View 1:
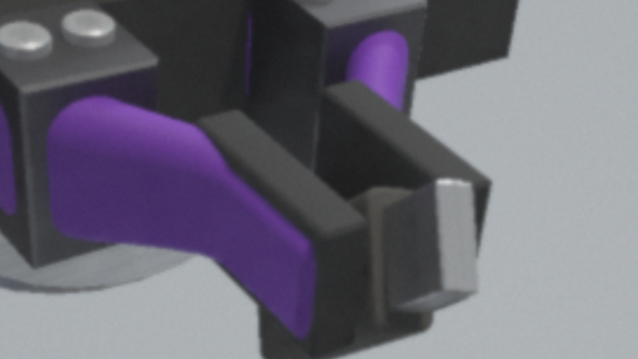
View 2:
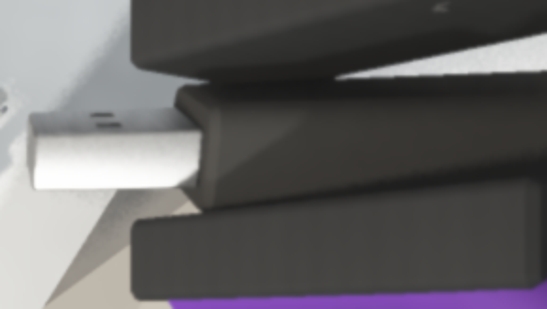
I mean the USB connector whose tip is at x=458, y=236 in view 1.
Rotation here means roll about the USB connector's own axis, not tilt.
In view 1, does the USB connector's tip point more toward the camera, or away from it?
Toward
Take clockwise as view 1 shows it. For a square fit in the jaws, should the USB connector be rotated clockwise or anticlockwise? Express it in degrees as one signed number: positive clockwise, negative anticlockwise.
-20
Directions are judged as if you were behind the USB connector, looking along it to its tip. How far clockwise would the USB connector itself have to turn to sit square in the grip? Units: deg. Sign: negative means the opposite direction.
+20
